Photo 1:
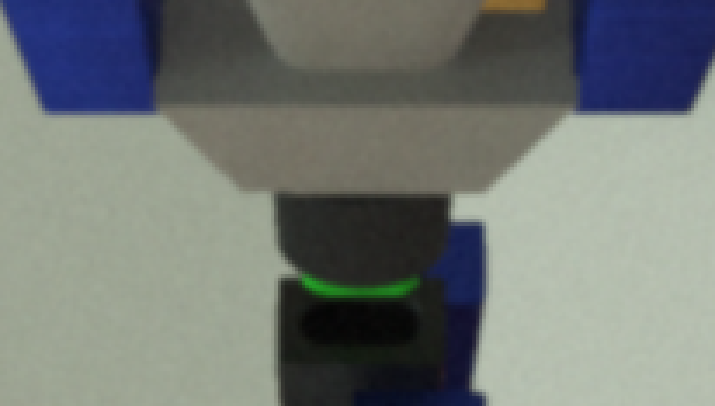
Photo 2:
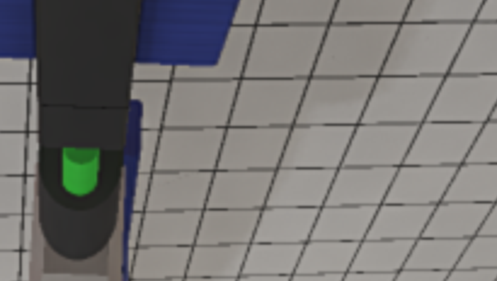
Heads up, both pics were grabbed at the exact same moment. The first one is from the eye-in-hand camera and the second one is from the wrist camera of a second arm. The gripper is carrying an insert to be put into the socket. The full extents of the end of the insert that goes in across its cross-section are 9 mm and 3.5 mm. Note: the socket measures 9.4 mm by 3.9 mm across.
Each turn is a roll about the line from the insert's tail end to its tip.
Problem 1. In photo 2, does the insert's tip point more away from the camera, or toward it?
Toward
